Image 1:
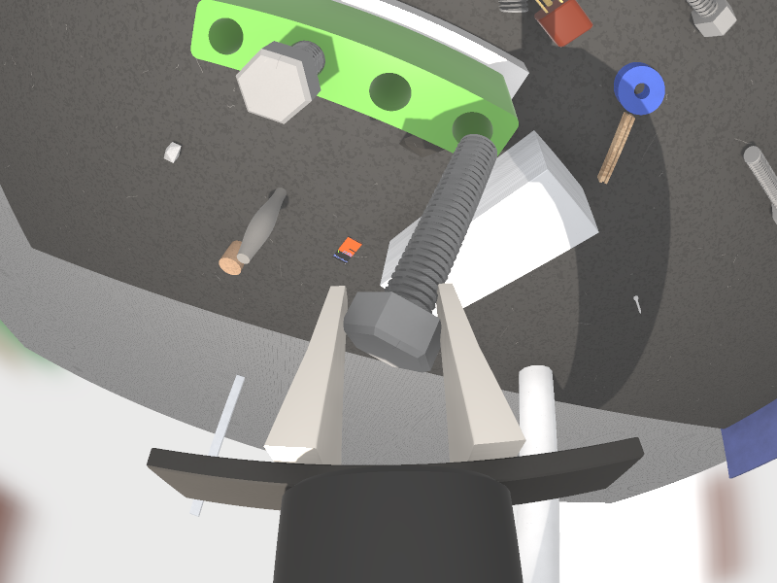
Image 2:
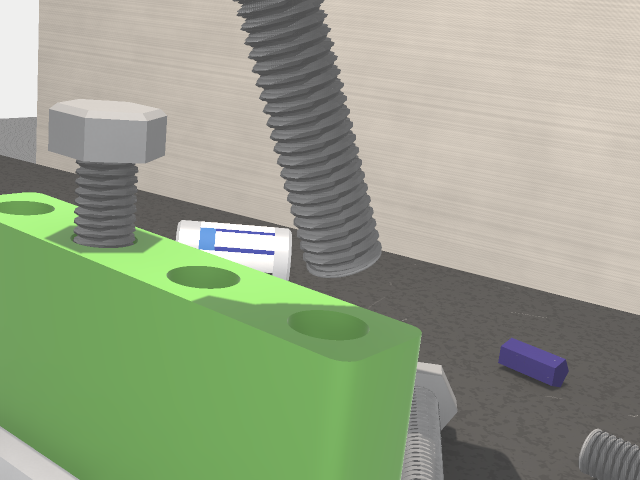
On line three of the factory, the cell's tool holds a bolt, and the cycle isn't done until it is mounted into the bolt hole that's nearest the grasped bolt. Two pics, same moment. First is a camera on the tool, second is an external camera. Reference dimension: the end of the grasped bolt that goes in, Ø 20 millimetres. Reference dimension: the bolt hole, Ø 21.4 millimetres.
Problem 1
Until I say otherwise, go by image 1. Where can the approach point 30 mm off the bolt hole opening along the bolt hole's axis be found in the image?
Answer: (474, 158)
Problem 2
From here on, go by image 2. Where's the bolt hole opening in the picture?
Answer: (328, 324)
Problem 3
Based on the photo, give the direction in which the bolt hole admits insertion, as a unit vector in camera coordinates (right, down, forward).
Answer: [-0.10, 0.96, 0.25]
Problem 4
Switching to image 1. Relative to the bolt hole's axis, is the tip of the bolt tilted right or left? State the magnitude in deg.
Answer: right, 18 degrees
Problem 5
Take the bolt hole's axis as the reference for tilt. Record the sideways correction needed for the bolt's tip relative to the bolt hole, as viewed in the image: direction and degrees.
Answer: Left, 18°
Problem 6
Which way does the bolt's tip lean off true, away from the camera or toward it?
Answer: Toward
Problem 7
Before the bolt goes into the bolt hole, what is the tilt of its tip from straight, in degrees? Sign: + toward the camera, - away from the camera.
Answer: +11°
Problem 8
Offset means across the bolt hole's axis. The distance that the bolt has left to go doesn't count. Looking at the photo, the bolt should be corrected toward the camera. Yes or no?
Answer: Yes
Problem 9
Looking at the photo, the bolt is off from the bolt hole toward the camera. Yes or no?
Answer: No
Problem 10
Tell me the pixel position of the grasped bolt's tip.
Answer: (478, 149)
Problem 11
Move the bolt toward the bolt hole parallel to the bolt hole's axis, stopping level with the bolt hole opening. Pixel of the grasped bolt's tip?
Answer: (477, 133)
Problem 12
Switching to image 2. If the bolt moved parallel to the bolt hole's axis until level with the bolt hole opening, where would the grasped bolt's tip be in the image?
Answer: (336, 327)
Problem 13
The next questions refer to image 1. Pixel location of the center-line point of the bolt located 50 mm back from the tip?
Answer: (443, 225)
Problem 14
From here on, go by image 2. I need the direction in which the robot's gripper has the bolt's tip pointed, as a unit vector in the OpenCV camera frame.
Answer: [0.24, 0.89, 0.39]
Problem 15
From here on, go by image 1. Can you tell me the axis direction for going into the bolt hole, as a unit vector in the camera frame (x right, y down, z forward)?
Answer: [0.15, -0.76, 0.63]
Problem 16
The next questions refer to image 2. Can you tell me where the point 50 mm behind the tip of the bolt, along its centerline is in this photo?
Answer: (295, 66)
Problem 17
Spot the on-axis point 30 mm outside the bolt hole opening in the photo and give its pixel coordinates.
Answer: (341, 211)
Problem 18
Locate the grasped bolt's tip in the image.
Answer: (344, 260)
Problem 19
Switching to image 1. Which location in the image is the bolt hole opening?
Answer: (472, 130)
